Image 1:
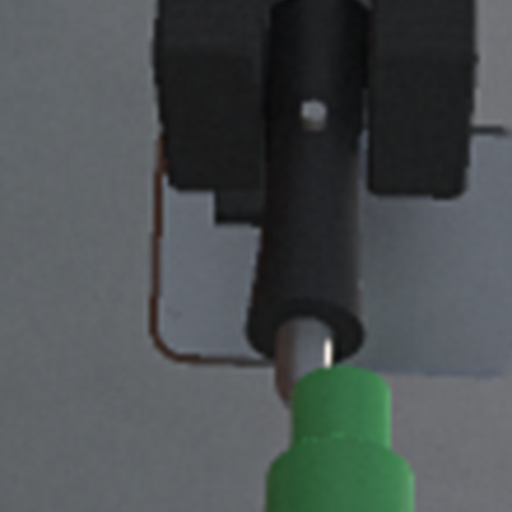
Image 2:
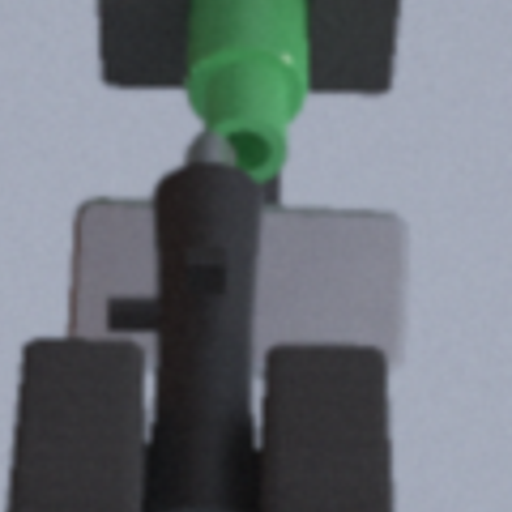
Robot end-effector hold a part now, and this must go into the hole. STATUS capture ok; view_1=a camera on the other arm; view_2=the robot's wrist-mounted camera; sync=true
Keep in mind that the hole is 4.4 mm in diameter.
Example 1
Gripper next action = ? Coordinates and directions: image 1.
Tilt the part's rear end 7° farther from the camera, pivoting on its tip. Shift the part 3 mm right and 1 mm closer to the camera. Then push it straight in.
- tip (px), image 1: (301, 406)
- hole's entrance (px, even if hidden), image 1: (341, 397)
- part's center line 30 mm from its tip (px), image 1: (317, 81)
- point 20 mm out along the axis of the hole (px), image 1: (346, 193)
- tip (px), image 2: (209, 139)
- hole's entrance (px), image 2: (244, 151)
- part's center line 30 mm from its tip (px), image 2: (201, 466)
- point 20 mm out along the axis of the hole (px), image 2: (240, 337)
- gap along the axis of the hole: 0 mm
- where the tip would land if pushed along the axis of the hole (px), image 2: (209, 137)
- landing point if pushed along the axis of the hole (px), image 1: (301, 409)
